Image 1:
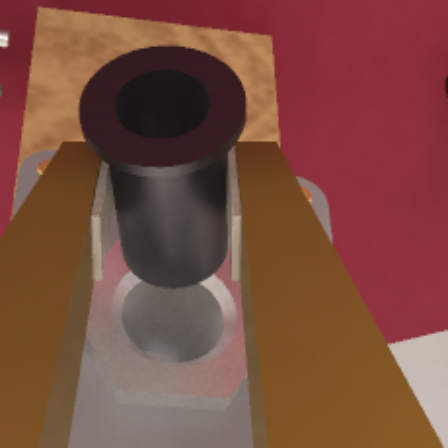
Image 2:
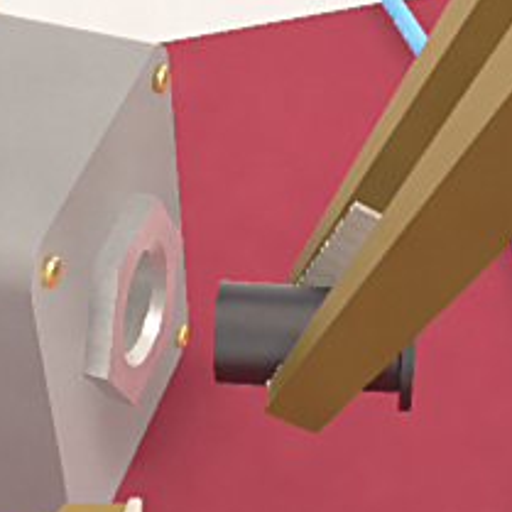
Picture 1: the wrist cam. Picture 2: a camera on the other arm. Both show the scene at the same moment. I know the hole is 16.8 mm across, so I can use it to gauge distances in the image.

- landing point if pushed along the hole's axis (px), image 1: [163, 285]
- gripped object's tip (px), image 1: [174, 244]
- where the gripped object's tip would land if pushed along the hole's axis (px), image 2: [151, 317]
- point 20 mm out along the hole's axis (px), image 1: [196, 237]
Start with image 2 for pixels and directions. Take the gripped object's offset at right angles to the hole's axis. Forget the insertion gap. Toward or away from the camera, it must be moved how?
Toward the camera
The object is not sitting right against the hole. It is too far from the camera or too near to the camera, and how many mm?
Too far from the camera, by 4.7 mm.
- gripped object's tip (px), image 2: [218, 332]
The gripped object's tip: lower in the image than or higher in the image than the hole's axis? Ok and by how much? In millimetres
lower, 2.0 mm
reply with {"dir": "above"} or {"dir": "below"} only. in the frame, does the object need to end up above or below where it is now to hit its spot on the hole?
{"dir": "above"}
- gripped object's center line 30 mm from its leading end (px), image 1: [163, 112]
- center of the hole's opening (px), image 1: [174, 310]
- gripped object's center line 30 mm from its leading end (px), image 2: [403, 342]
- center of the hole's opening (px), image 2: [145, 303]
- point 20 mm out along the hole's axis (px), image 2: [265, 329]
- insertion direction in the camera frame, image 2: [-0.97, -0.22, 0.11]
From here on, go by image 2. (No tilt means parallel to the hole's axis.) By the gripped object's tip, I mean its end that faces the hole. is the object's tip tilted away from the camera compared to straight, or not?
no
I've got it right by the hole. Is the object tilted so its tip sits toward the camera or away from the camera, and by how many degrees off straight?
Tip toward the camera, 8.3°
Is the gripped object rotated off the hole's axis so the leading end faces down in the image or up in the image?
down
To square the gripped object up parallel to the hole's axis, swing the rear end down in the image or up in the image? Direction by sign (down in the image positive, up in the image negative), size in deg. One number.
8.9
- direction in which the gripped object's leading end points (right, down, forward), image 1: [0.04, 0.64, 0.76]
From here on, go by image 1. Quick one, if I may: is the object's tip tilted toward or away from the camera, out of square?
Away
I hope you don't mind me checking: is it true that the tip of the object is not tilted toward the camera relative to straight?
Yes
